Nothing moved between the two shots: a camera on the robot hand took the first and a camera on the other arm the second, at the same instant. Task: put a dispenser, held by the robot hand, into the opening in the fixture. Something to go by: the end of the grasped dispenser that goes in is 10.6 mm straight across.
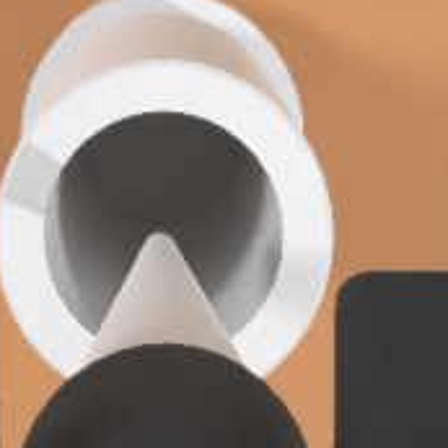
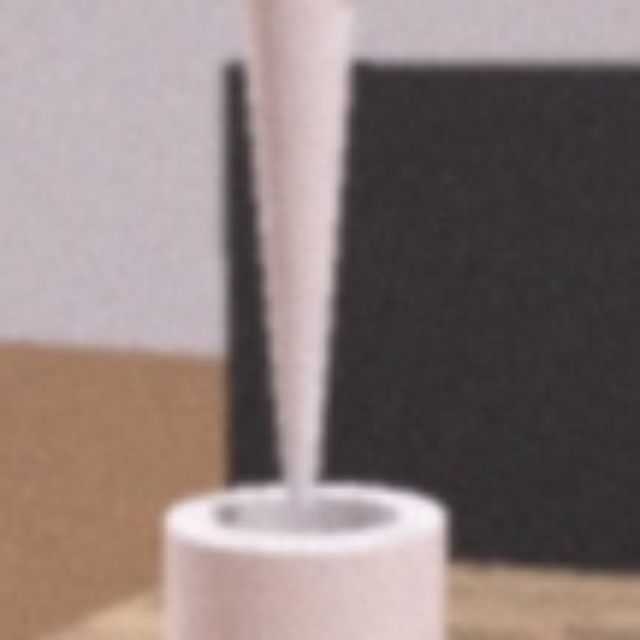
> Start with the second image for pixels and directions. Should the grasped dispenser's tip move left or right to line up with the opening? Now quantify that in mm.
right, 0.4 mm
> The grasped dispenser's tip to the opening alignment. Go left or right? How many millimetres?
right, 0.4 mm
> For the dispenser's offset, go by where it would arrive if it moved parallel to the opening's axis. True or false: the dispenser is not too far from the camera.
True
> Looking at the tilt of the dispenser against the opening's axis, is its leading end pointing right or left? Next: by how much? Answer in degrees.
0 degrees
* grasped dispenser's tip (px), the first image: [159, 249]
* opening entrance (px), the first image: [163, 234]
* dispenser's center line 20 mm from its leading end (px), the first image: [161, 317]
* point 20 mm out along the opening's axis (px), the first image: [164, 298]
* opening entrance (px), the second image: [305, 514]
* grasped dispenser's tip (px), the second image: [299, 505]
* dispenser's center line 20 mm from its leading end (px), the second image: [299, 268]
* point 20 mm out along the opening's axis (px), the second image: [303, 279]
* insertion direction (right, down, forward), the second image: [0.01, 1.00, -0.03]
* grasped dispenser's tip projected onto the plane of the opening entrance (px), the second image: [299, 516]
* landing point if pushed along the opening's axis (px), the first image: [159, 246]
